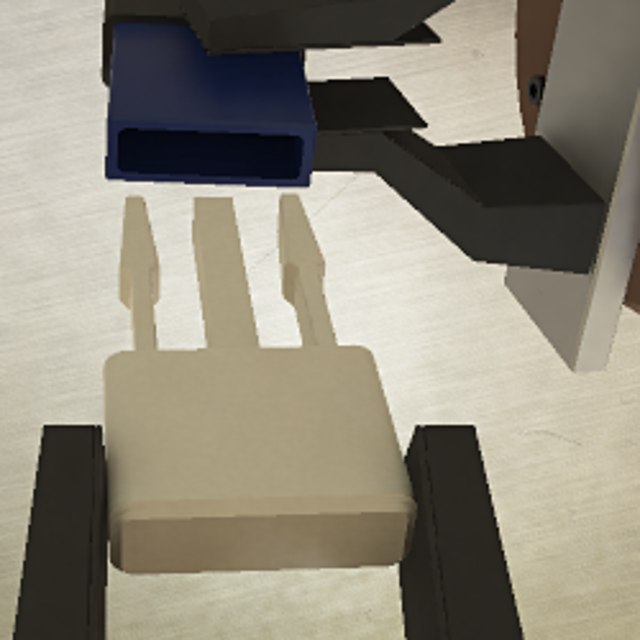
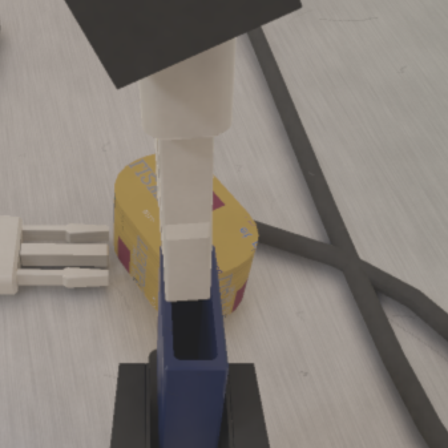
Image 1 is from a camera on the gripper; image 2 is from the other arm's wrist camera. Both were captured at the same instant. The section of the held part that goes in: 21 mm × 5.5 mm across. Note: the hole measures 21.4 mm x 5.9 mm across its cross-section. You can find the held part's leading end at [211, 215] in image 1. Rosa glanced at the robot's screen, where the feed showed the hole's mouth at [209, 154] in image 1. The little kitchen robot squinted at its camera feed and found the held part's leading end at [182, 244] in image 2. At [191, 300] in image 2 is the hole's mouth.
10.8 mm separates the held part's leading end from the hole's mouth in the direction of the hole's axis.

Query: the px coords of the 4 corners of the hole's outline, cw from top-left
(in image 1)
[118, 127], [304, 135], [299, 180], [116, 172]

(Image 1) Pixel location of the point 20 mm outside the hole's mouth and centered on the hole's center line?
[215, 246]

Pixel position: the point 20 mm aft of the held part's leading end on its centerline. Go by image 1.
[230, 331]

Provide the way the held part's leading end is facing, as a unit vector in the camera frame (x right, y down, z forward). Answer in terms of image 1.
[-0.05, -0.56, 0.83]

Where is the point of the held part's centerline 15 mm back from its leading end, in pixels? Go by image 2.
[180, 155]

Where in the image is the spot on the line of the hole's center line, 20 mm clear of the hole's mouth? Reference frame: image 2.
[199, 189]

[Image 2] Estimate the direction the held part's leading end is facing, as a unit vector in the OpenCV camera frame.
[0.06, 0.68, 0.73]

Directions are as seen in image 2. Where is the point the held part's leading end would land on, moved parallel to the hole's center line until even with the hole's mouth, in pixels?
[179, 299]

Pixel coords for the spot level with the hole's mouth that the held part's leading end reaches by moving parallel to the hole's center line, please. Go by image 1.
[208, 167]

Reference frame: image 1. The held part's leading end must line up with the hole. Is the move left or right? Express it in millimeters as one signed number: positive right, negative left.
0.2

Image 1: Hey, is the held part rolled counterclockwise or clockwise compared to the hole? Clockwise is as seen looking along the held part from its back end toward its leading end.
Counterclockwise

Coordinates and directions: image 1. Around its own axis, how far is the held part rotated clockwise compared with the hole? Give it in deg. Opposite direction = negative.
-1.9

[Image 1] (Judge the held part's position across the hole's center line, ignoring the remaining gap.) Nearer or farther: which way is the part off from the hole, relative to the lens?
Farther

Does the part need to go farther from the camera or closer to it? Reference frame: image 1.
Closer to the camera, by 1.8 mm.

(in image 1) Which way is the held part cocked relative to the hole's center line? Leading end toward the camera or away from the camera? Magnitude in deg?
Toward, 3.7 degrees

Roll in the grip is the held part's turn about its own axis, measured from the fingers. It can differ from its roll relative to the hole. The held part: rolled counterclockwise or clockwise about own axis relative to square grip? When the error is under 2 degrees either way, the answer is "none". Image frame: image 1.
none

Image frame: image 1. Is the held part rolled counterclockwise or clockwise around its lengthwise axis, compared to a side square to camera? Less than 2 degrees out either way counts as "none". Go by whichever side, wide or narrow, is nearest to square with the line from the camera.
Clockwise

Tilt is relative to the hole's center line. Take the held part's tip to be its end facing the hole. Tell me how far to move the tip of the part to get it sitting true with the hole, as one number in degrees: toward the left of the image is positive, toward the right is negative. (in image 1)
-3.3°

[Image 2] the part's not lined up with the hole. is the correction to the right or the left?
to the right
